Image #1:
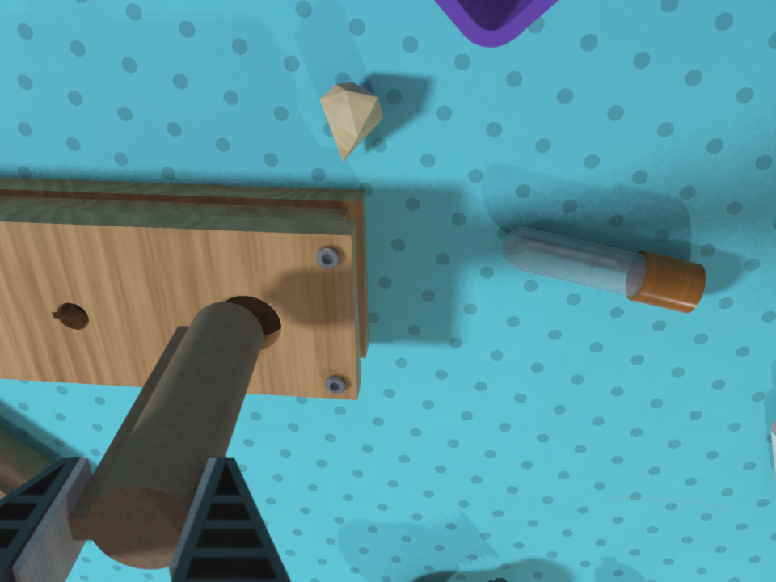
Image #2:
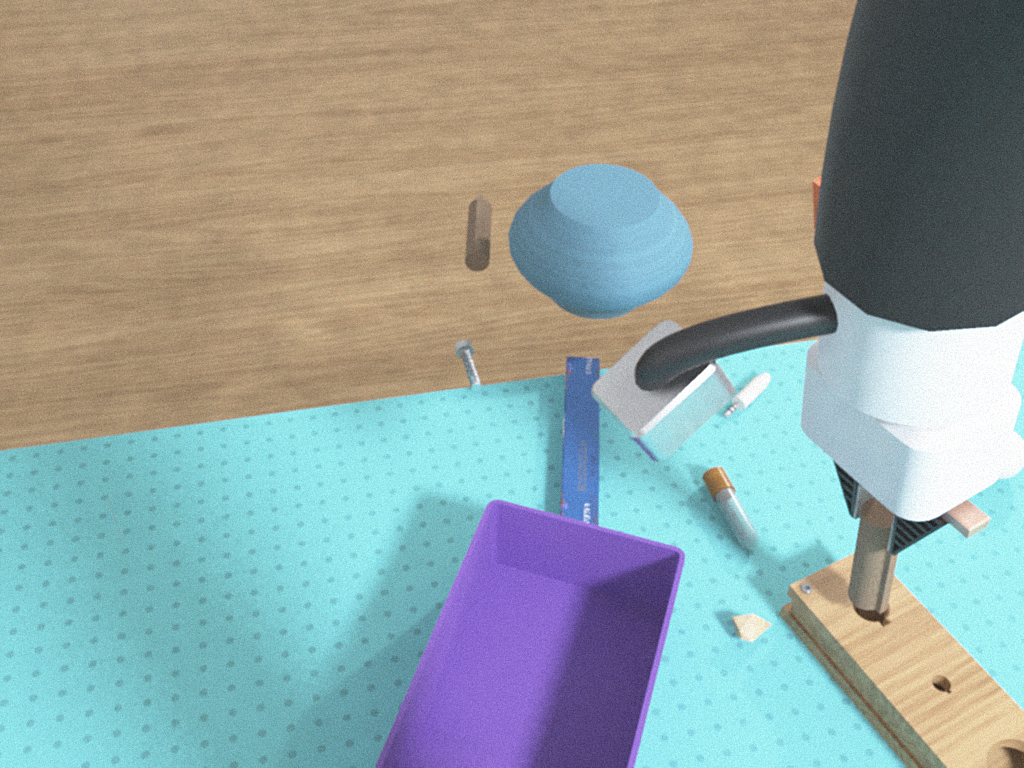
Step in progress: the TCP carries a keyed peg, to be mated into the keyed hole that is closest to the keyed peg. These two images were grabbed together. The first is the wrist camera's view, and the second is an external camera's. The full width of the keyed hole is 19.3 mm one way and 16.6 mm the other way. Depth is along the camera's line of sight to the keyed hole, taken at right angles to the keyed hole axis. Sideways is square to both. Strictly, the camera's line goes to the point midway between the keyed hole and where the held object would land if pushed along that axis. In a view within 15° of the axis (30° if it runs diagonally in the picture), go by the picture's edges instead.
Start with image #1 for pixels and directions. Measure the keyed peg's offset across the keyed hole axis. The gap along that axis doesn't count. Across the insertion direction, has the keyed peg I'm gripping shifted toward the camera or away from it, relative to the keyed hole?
It has shifted toward the camera.
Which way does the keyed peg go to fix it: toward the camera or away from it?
Away from the camera, 6.7 mm.
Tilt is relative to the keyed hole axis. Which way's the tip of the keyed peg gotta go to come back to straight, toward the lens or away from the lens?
Toward
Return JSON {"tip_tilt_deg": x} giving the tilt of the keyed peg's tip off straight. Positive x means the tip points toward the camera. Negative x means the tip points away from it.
{"tip_tilt_deg": -8}
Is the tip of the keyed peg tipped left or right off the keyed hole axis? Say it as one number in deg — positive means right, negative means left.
-2
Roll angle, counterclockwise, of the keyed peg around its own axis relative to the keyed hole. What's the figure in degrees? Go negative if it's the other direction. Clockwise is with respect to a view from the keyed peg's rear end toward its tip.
0
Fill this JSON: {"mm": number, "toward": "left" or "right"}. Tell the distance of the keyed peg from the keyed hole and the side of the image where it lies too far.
{"mm": 3.5, "toward": "left"}
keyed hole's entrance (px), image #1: (247, 325)
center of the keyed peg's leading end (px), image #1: (227, 334)
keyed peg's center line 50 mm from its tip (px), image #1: (162, 484)
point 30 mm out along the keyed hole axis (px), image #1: (210, 405)
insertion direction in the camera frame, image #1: [0.10, -0.53, 0.84]
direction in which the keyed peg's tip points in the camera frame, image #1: [0.00, -0.43, 0.90]
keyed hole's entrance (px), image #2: (870, 605)
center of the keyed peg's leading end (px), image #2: (866, 595)
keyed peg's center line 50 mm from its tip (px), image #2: (878, 527)
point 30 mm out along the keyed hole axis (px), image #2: (888, 568)
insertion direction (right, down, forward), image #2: [-0.02, 0.70, 0.71]
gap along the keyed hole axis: 14.4 mm
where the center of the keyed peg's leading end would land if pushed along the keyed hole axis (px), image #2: (858, 612)
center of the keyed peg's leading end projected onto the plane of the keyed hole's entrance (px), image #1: (244, 300)
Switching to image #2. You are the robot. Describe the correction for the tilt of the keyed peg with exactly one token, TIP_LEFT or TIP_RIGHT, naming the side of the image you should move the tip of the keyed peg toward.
TIP_LEFT
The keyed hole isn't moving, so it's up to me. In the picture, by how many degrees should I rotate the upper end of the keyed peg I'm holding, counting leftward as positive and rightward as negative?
-8°
